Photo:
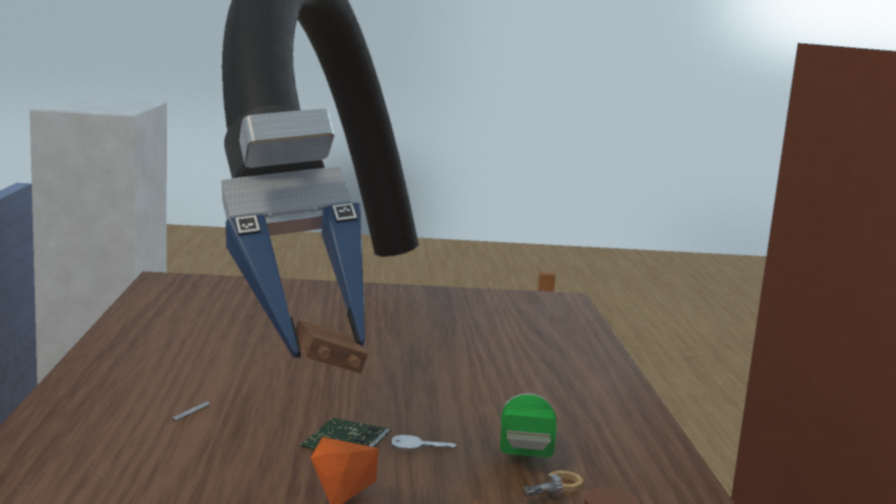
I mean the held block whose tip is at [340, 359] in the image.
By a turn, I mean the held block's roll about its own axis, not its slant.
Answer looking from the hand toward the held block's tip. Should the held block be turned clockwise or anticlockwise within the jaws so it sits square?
clockwise
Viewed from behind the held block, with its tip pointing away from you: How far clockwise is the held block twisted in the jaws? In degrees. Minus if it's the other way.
-26
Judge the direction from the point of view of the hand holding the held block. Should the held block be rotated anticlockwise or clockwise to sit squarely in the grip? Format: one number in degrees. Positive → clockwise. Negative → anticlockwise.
+26
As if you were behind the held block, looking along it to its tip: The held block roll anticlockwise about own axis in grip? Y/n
yes
